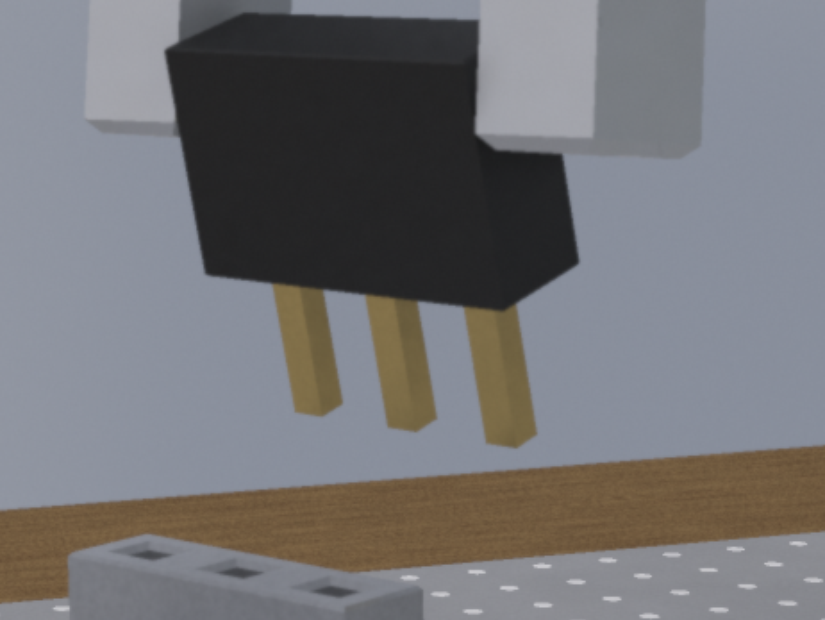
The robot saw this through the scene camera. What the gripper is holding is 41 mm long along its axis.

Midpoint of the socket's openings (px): (239, 568)
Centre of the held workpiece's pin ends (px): (412, 423)
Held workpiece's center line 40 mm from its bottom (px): (348, 45)
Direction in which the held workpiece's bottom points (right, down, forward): [0.19, 0.96, 0.19]
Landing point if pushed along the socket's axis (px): (415, 556)
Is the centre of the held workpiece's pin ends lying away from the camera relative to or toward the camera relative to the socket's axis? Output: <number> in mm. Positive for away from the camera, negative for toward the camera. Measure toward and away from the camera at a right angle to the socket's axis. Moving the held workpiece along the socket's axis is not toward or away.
5.9
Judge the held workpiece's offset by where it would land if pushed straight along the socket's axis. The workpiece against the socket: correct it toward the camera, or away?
toward the camera
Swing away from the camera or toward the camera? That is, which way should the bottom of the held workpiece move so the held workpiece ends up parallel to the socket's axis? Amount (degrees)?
Toward, 12°
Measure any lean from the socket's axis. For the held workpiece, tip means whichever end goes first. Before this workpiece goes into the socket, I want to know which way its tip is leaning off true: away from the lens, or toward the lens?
Away from the lens
